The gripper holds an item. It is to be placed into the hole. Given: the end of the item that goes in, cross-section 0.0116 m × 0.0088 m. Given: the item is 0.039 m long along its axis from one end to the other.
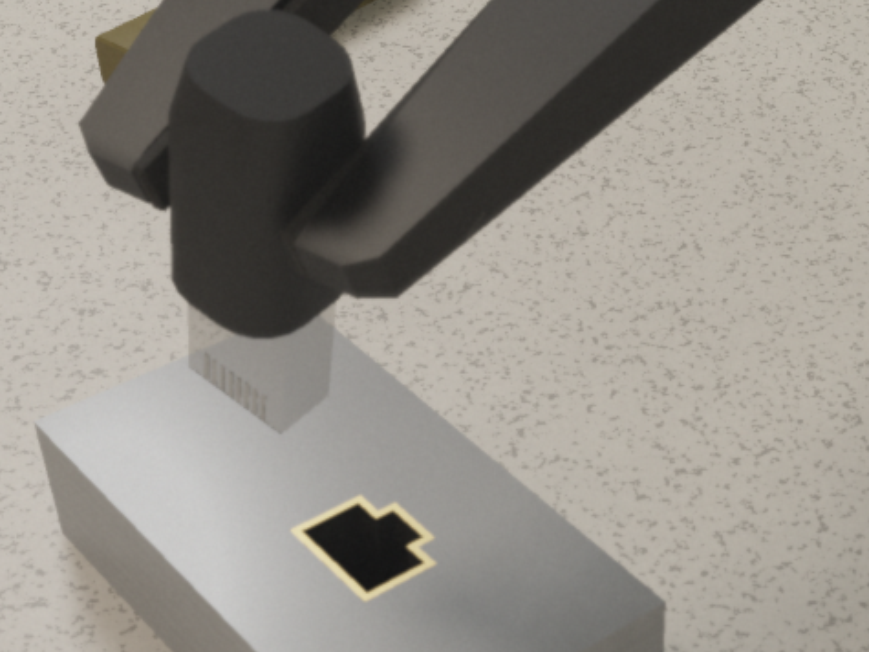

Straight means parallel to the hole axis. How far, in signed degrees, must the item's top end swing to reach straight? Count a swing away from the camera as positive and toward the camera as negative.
+14°
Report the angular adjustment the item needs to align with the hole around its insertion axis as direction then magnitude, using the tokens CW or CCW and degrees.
CW 15
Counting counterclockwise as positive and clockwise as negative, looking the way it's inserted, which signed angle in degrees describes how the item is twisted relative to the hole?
15°
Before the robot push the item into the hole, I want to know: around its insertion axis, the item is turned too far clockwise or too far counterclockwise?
Too far counterclockwise
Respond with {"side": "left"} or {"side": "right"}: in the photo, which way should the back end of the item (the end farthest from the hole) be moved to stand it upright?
{"side": "left"}
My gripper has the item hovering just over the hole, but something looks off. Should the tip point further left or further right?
Further right.
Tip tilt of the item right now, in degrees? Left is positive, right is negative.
+7°
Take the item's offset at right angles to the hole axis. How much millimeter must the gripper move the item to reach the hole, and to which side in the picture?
8 mm to the right
